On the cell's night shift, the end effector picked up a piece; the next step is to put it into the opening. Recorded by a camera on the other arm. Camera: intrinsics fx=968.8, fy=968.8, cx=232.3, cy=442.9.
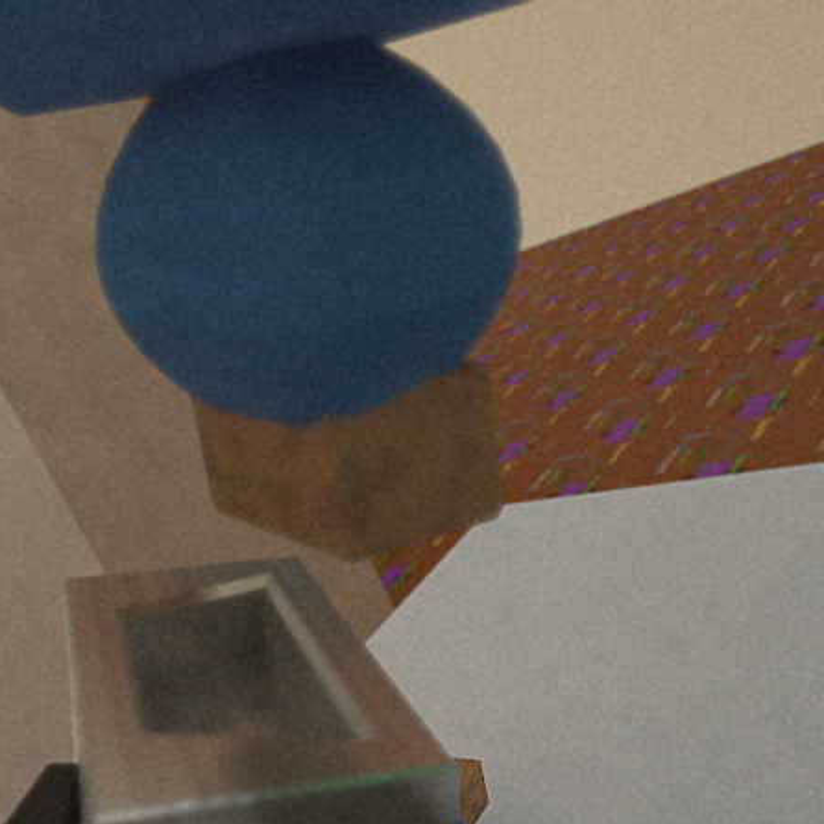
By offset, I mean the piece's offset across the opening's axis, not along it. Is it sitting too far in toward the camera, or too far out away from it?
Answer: Too far in toward the camera
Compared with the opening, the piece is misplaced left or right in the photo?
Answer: Right
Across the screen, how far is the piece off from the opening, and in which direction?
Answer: 9.5 mm to the right
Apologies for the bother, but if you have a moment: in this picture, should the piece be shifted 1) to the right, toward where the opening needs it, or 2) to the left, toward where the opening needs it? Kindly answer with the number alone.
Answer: 2
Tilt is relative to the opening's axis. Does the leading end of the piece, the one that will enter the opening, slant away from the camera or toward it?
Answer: away
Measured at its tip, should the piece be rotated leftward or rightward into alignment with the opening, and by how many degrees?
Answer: Leftward, 9°
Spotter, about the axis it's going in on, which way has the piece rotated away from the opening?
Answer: Counterclockwise
